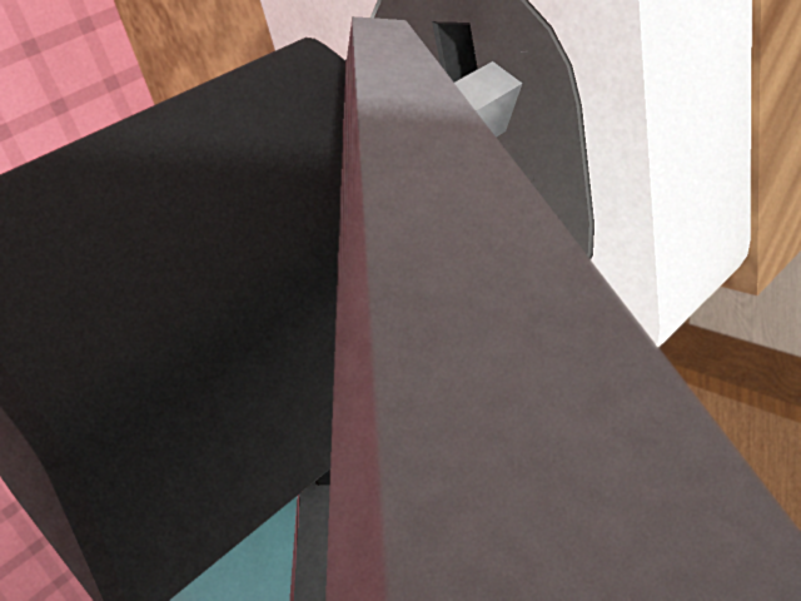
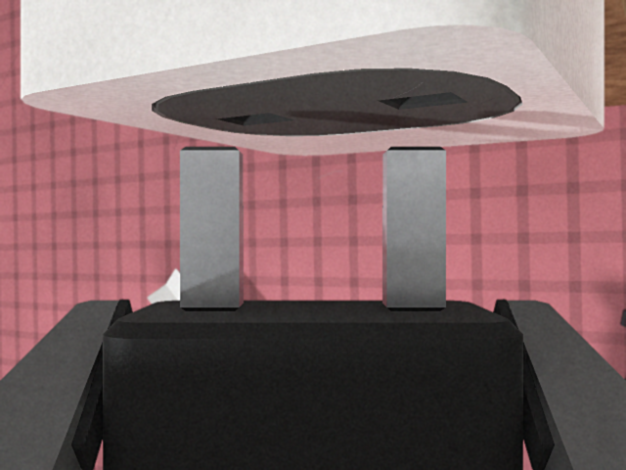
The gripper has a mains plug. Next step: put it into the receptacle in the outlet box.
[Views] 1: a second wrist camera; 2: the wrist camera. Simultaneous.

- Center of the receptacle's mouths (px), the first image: (473, 147)
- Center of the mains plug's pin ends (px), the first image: (477, 171)
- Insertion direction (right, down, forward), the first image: [0.70, -0.50, 0.51]
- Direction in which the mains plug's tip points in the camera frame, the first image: [0.70, -0.50, 0.51]
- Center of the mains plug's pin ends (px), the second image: (313, 148)
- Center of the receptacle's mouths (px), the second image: (333, 111)
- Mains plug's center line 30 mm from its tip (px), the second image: (313, 422)
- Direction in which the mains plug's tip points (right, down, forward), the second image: [0.00, -1.00, 0.00]
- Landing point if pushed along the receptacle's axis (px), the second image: (313, 103)
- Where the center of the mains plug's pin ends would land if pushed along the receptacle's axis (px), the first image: (504, 153)
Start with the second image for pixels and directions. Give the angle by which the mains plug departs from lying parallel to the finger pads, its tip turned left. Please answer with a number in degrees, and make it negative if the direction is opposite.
0
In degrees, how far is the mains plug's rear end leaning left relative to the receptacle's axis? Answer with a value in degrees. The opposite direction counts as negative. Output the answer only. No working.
0
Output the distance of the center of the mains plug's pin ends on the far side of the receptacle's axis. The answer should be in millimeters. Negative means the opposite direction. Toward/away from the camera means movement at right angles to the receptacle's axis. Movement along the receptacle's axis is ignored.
-4.2
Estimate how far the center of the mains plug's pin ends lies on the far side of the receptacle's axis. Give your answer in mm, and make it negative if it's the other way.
-4.2
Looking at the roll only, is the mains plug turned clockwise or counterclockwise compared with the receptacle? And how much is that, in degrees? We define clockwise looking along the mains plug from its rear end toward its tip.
Clockwise, 30°
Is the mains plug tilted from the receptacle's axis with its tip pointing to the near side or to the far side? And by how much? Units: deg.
0°
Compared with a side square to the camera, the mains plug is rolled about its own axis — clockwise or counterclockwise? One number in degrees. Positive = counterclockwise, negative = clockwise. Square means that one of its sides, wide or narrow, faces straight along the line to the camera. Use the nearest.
0
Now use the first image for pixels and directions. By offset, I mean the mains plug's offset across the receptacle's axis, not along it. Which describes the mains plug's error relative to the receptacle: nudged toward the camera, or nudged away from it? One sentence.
It's nudged toward the camera.
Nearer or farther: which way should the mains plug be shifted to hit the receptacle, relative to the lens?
Farther
